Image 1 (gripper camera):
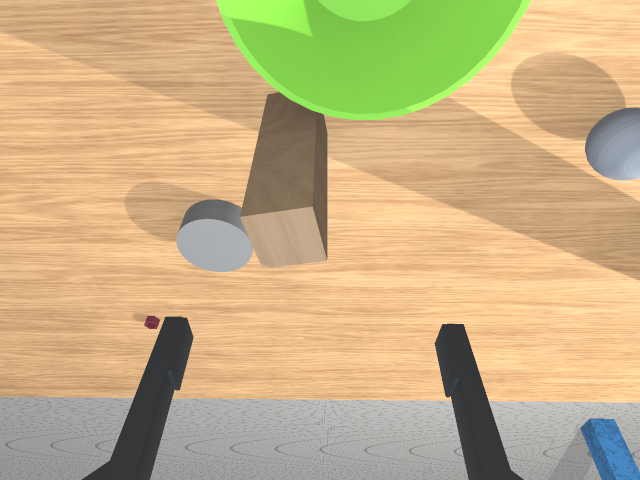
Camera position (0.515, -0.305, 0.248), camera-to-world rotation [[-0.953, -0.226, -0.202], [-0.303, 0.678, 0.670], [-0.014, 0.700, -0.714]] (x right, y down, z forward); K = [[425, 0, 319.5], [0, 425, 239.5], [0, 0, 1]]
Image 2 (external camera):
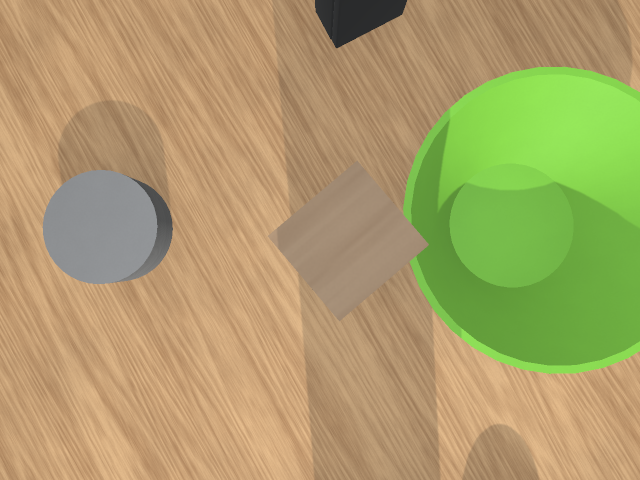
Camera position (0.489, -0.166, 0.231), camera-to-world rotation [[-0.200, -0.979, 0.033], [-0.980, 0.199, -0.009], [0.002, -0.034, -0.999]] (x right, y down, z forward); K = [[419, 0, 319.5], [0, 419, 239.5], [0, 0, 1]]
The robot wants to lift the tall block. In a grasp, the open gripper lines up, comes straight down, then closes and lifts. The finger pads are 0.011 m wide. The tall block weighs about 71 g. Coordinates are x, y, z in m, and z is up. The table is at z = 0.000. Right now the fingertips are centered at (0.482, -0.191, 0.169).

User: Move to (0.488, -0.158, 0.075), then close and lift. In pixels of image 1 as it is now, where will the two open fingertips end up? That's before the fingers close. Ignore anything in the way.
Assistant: (213, 208) and (365, 213)

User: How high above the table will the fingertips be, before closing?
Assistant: 0.075 m

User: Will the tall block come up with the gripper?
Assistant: Yes
